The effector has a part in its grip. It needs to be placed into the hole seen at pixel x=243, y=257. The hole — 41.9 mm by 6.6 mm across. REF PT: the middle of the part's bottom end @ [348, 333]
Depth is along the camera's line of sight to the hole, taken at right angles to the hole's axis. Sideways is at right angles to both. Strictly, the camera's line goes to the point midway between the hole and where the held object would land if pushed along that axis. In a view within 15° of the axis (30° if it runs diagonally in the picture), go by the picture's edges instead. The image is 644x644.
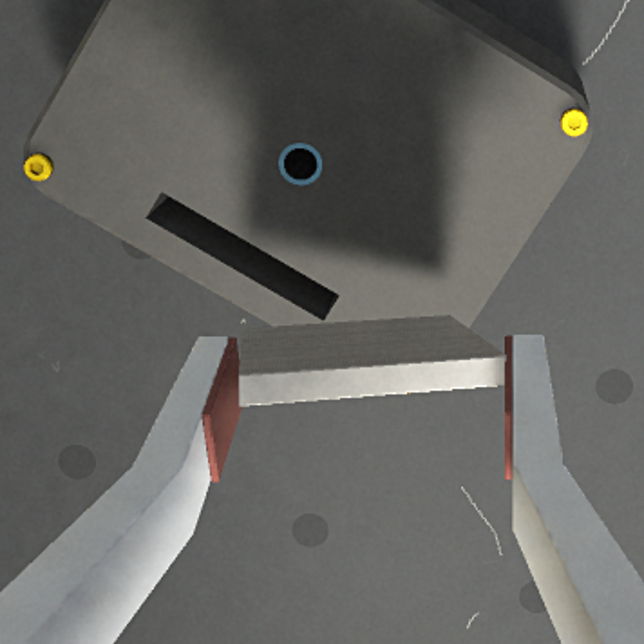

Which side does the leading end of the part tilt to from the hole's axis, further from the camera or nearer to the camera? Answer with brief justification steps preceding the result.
Leading end at [348, 333]
50 mm back along its center line: [375, 378]
If it were straight, that would be at [298, 471]
The difference has a component of 106.7 px nearer to the camera
At about 6.25 px/mm, that's 106.7 / 6.25 = 17.1 mm
Its back end leans asin(17.1 / 50) = 20° that way, so its leading end points further from the camera
So: Further

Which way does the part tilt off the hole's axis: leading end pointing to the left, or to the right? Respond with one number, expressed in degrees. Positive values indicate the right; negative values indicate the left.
-4

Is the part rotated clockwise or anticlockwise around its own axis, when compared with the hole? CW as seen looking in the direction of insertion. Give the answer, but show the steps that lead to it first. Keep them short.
Across its leading end, its midline runs from [242, 340] to [450, 326]
Matched to the hole, that would run from [258, 282] to [436, 382]
So it's rolled about 32° anticlockwise
So: Anticlockwise
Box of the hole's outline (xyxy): [145, 191, 339, 321]
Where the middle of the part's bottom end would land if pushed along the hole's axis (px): [359, 303]
